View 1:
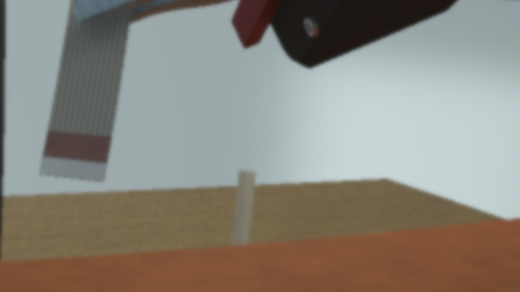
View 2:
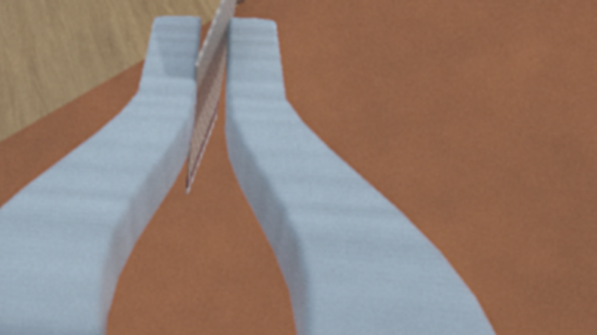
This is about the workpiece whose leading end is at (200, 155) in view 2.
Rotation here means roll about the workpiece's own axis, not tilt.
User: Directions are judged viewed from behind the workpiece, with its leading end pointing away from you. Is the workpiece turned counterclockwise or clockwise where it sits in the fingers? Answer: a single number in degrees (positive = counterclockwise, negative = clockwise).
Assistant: -17

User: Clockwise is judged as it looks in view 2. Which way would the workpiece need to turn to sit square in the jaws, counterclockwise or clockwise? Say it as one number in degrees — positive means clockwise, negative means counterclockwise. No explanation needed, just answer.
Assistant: -17

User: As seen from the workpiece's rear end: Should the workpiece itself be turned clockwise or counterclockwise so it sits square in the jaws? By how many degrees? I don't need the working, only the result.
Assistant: 17 degrees counterclockwise

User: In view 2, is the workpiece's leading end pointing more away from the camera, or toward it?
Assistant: away

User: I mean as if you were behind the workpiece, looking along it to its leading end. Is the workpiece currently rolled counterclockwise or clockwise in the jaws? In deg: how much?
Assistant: 17 degrees clockwise
